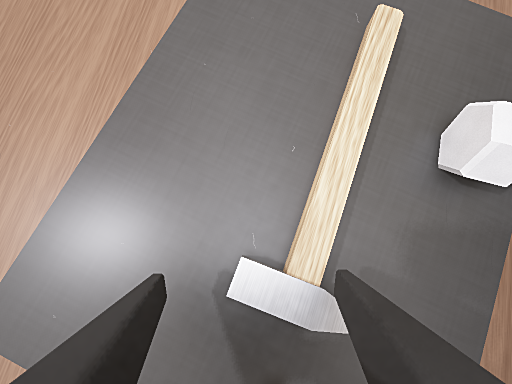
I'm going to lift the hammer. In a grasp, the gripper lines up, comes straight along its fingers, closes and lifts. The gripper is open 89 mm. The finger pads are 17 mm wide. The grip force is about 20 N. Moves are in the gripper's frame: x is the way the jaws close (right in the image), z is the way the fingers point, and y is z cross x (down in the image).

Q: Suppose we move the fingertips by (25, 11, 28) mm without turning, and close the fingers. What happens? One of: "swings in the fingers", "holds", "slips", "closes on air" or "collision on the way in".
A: holds

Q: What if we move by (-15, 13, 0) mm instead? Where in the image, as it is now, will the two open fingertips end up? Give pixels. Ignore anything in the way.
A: (139, 306) and (305, 302)

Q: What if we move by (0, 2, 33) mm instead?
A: (182, 253) and (317, 251)
